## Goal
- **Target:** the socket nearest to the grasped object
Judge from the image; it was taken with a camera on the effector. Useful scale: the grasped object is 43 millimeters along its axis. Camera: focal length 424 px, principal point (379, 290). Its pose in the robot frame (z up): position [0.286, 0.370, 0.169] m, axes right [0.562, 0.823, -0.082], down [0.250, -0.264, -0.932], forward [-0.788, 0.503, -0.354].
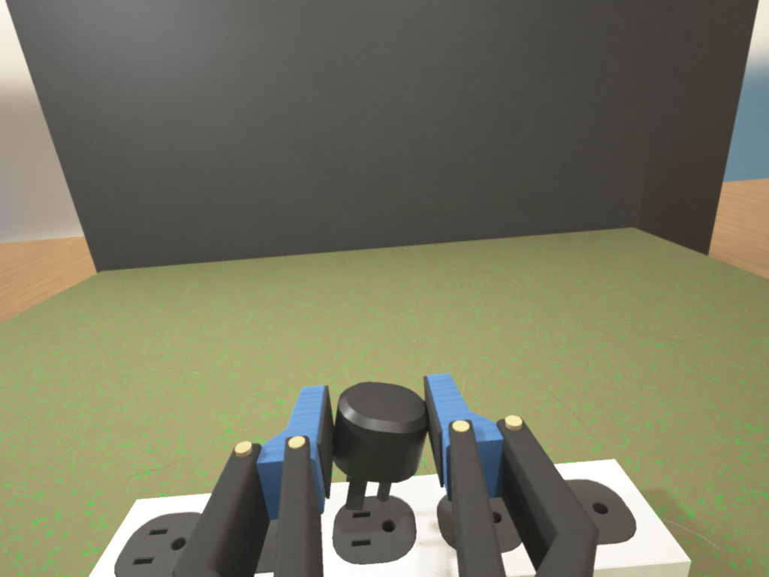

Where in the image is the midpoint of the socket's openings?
(374, 526)
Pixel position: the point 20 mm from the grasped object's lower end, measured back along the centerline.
(375, 454)
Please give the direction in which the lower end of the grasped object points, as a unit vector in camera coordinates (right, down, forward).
[-0.16, 0.93, 0.34]
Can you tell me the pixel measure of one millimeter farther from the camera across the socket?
2.2
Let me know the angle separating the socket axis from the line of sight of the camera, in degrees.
40
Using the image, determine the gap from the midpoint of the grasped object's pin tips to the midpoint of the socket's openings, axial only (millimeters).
18.3
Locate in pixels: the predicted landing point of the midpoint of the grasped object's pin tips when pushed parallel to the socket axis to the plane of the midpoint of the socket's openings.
(371, 531)
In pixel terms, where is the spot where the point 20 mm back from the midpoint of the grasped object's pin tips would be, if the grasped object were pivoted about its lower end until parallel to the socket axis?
(361, 454)
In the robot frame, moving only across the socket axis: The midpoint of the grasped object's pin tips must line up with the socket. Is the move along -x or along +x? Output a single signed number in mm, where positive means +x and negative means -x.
-1.1
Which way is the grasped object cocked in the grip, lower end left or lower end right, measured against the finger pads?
left
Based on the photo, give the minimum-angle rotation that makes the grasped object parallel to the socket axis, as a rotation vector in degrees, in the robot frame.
[12, -7, 0]
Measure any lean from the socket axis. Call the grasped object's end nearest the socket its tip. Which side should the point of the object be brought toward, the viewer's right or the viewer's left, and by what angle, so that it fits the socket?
The viewer's right, 14°
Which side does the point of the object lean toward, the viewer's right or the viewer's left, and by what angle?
The viewer's left, 14°
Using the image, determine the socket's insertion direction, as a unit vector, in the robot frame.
[0.00, 0.00, -1.00]
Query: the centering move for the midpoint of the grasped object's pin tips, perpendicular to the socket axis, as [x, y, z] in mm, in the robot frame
[-1.1, 2.1, 0.0]
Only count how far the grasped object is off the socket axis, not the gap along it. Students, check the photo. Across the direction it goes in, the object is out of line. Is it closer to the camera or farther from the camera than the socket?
Closer
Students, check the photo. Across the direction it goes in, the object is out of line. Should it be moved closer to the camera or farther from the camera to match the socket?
Farther
